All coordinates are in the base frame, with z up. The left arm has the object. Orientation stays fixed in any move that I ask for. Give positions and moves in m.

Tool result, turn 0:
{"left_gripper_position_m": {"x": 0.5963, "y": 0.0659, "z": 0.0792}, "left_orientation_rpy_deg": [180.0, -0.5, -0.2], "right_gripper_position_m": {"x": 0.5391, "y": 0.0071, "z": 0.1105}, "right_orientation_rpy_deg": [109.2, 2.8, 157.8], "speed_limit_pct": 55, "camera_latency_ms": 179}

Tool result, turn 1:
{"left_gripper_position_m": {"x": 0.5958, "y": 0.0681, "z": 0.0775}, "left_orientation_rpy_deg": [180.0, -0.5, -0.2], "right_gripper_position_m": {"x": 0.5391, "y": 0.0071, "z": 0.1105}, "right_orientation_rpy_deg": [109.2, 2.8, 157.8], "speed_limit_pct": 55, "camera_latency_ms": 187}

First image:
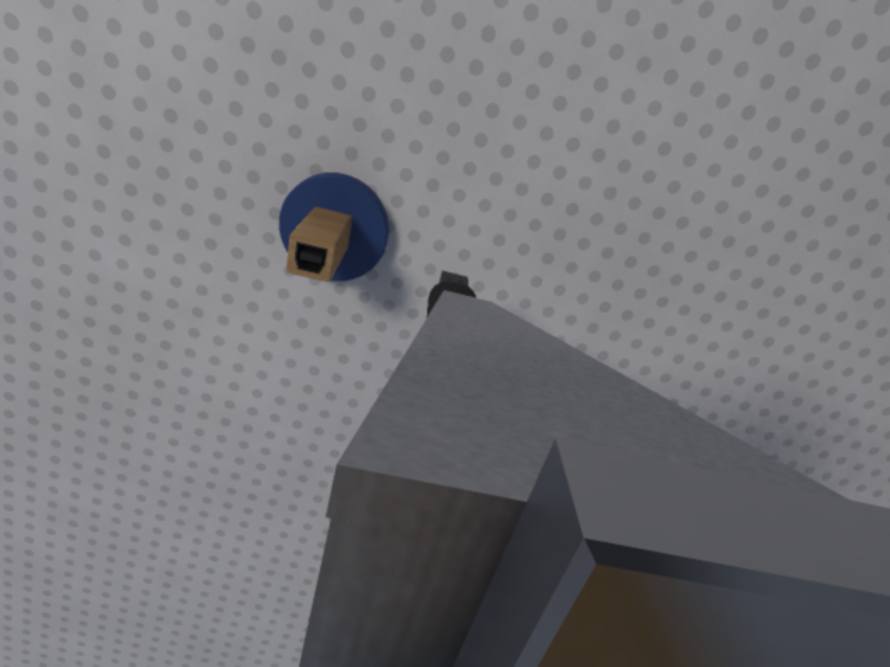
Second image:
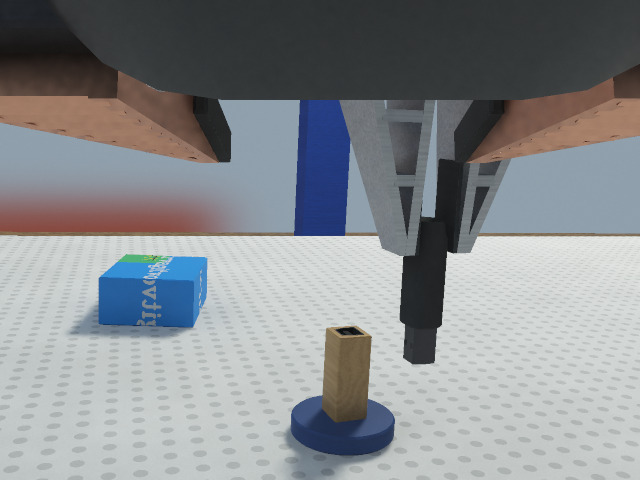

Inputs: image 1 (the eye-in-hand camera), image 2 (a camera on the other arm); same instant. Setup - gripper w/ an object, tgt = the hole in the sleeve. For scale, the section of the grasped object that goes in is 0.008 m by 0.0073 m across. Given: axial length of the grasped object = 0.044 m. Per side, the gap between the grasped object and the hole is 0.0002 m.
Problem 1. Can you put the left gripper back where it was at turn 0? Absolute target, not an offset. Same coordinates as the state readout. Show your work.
Now at {"x": 0.5958, "y": 0.0681, "z": 0.0775}
Move by {"x": 0.0005, "y": -0.0022, "z": 0.0017}
x: 0.5958 + 0.0005 = 0.5963
y: 0.0681 - 0.0022 = 0.0659
z: 0.0775 + 0.0017 = 0.0792
So: {"x": 0.5963, "y": 0.0659, "z": 0.0792}
